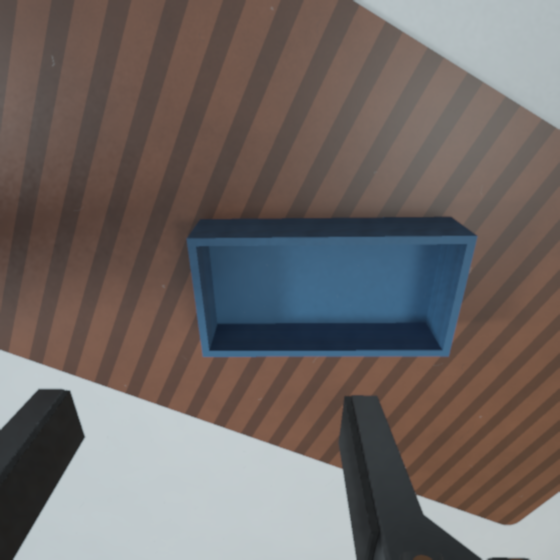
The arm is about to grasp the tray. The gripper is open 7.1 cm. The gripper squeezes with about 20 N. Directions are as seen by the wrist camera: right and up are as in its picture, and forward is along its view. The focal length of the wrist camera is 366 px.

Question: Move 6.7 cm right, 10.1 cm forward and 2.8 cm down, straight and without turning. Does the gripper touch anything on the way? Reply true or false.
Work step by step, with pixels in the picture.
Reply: Path of the gripper's tip: [209, 416] to [367, 398]
Height above the table: 12.3 cm to 4.4 cm
Nothing is in the way.
Answer: false
